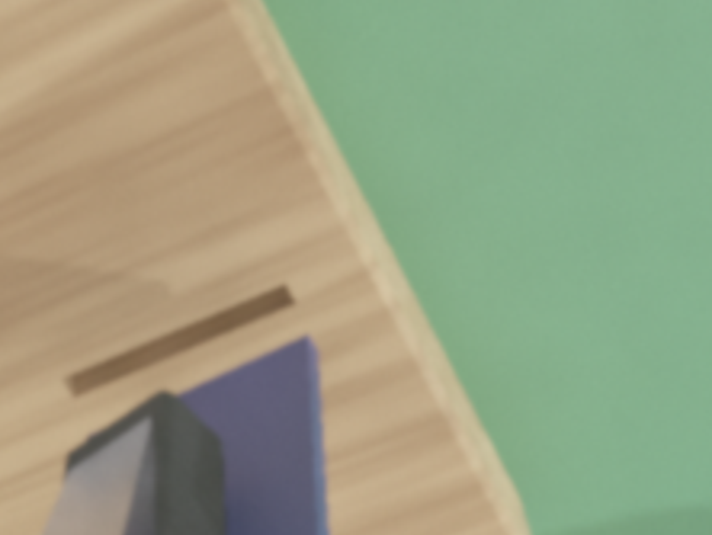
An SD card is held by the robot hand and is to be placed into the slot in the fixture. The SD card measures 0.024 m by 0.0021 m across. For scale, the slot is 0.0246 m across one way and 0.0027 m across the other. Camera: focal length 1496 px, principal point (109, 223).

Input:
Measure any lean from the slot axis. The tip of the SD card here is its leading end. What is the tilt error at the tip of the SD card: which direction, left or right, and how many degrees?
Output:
Right, 3°

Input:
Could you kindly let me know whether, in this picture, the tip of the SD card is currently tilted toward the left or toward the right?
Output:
The tip is tilted toward the right.

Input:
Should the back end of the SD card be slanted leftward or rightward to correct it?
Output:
It should be slanted rightward.

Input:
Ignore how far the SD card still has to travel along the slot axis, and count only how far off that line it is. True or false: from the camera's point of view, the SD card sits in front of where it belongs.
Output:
False

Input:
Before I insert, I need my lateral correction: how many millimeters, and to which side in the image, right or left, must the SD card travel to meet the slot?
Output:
2.2 mm, left

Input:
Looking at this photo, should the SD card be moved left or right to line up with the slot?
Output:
It should be moved left.

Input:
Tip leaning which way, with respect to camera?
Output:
Away from the camera.

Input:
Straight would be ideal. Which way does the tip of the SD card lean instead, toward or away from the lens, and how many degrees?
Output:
Away from the lens, 4°

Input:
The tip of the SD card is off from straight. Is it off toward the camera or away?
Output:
away

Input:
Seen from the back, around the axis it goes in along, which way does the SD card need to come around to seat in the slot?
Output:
Clockwise

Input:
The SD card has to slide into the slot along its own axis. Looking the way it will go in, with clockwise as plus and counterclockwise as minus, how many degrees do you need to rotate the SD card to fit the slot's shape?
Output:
+3°

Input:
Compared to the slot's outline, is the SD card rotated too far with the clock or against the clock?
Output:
against
